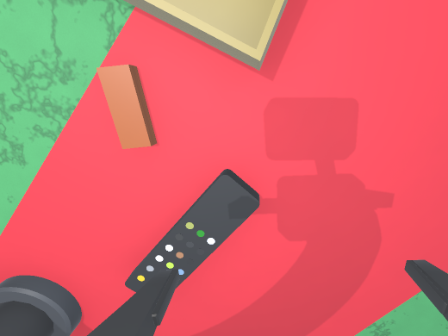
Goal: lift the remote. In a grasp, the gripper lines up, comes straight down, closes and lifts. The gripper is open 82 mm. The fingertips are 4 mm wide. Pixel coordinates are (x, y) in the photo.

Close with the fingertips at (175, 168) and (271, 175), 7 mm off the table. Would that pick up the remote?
No
